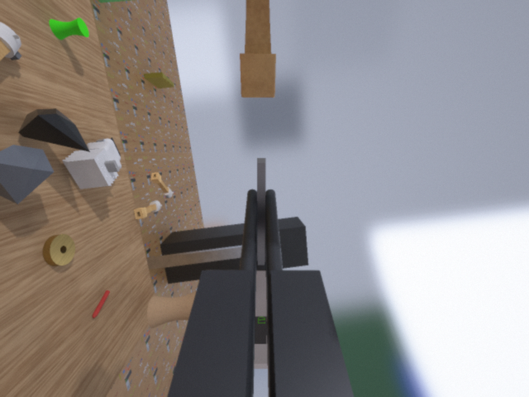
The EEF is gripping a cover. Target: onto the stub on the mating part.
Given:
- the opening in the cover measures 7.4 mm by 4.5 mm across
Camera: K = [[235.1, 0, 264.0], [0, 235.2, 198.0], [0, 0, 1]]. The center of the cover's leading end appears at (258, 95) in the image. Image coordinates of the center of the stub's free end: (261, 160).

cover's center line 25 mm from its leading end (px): (257, 16)
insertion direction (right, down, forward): [-0.01, 0.88, 0.48]
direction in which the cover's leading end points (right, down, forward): [-0.01, 0.88, 0.48]
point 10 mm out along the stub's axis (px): (261, 138)
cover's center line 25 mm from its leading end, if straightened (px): (257, 16)
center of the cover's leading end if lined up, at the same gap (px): (261, 95)
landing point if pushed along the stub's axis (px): (258, 160)
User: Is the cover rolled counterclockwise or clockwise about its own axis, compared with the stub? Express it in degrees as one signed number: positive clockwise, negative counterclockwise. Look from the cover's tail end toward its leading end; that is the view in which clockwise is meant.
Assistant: 0
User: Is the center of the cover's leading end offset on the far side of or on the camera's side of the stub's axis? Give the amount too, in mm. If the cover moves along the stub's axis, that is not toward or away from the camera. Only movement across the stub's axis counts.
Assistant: camera's side, 0.7 mm
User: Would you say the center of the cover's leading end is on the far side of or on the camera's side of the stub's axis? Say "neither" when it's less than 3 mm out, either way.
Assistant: neither
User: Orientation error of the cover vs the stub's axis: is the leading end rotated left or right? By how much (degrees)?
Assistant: 0°
